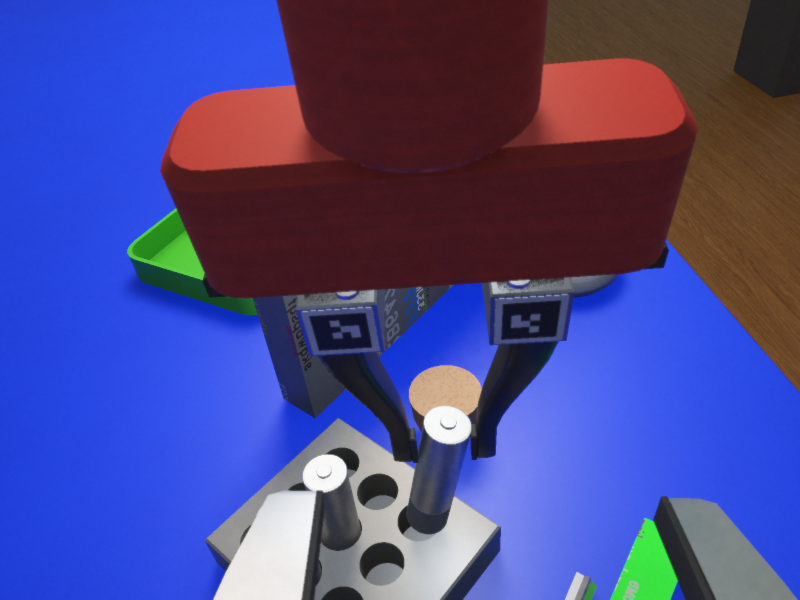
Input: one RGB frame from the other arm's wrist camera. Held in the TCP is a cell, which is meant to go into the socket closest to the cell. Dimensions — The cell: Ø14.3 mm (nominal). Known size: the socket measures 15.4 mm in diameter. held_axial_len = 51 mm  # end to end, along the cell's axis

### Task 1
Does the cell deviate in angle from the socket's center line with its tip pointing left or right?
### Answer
Left
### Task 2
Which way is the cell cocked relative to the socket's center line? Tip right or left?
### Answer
Left
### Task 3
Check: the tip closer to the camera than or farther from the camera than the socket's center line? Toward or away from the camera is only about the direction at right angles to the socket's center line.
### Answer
Closer
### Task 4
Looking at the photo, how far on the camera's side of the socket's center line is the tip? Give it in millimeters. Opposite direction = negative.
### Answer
2.5
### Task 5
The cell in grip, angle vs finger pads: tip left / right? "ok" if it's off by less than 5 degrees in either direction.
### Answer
Left
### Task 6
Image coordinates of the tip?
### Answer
(427, 515)
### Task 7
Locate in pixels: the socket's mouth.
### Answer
(419, 521)
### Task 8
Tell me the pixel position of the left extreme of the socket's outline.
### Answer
(397, 523)
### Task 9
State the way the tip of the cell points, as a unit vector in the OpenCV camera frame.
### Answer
[-0.10, 0.75, 0.65]
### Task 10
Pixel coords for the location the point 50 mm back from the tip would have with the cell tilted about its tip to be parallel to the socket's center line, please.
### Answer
(417, 424)
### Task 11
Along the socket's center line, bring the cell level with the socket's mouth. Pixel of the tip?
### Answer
(428, 526)
